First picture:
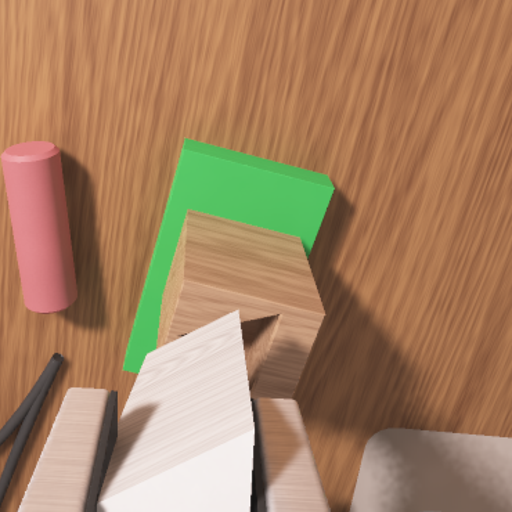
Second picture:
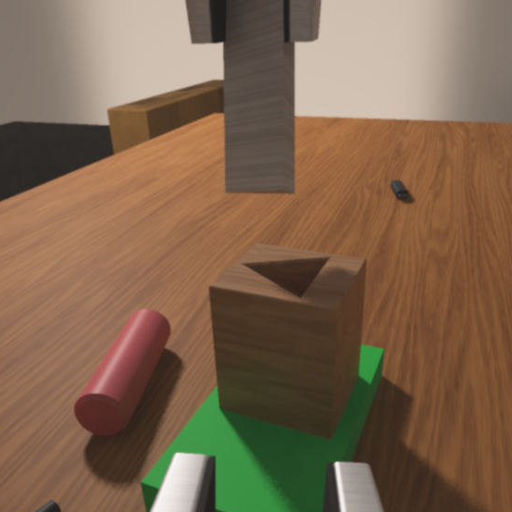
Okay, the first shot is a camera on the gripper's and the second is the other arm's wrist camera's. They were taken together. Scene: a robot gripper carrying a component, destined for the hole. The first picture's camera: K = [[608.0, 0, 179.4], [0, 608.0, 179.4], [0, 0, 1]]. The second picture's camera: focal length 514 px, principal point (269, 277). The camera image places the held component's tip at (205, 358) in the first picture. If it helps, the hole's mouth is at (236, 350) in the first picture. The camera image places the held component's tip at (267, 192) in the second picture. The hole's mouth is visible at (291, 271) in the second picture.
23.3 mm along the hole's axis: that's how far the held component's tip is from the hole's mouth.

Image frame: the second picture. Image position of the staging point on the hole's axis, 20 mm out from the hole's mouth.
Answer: (291, 216)
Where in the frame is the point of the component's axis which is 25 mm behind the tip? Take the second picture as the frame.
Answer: (267, 118)
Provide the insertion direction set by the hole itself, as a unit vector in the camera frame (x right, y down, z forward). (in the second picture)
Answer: [0.02, 0.89, 0.45]
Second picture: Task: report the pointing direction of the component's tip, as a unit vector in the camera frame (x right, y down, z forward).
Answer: [0.01, 0.99, 0.11]
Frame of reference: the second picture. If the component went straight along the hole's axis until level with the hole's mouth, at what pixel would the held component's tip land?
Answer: (269, 253)
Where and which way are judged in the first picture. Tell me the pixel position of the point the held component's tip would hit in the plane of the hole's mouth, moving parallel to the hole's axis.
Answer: (205, 308)
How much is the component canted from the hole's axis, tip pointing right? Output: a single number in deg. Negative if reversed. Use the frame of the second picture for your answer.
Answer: -1
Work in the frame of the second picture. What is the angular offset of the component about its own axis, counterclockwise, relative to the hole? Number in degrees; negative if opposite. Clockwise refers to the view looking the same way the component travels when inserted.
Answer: 13
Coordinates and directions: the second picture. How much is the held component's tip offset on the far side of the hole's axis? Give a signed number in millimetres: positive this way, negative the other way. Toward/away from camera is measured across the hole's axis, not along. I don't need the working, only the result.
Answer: 15.6
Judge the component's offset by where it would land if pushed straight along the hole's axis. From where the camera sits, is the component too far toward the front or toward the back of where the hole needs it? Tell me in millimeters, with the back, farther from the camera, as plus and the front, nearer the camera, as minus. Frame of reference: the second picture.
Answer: +15.6 mm
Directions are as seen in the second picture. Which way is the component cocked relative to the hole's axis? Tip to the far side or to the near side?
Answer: Near side
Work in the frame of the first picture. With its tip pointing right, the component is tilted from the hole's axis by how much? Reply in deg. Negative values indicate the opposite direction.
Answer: 1
